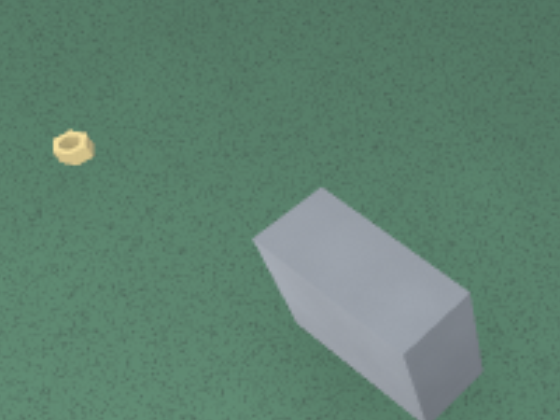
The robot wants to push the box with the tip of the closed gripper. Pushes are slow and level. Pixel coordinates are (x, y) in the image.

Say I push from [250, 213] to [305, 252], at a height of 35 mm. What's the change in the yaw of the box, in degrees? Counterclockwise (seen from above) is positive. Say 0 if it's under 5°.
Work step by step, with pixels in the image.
In the image, it goes mostly right.
The center of mass is at [375, 309]. Projected to the push's height, it's at [370, 295].
The push's line passes through the center of mass.
Pushing right, through the center of mass, slides it with almost no turn.
Answer: 0
